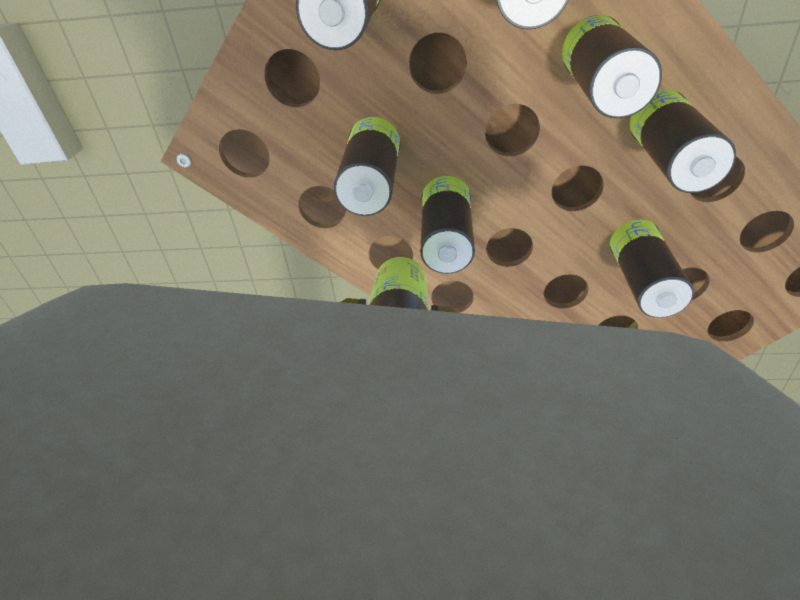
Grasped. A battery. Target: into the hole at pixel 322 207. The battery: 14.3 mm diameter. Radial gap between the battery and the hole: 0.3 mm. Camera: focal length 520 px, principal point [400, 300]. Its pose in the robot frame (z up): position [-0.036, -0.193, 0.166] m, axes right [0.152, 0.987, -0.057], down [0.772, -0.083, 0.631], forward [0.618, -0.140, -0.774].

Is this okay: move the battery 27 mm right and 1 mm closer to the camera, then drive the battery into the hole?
No. That move goes the wrong way. Tilt the battery's back end 3 degrees right and 20 degrees farther from the camera, pivoting on its leading end. Shift the battery 27 mm left and 1 mm closer to the camera. Then push it straight in.
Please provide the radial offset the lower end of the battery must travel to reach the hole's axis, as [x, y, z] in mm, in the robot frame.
[-10.8, -24.9, 0.0]
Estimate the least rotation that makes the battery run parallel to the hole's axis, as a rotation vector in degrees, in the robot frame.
[5, 20, 0]
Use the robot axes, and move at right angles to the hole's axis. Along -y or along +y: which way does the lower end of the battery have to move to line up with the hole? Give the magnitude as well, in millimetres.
25 mm -y
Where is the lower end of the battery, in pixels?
[400, 281]
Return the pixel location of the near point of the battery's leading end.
[407, 257]
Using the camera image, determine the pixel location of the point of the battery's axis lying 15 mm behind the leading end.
[399, 298]
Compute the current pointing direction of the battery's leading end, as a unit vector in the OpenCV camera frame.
[0.03, -0.32, 0.95]
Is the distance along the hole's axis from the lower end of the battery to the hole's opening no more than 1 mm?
no
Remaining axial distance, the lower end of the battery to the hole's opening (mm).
28 mm
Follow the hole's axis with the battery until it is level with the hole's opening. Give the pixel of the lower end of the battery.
[405, 229]
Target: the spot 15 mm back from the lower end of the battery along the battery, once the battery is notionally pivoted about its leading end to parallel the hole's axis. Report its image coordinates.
[397, 316]
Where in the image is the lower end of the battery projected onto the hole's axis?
[304, 257]
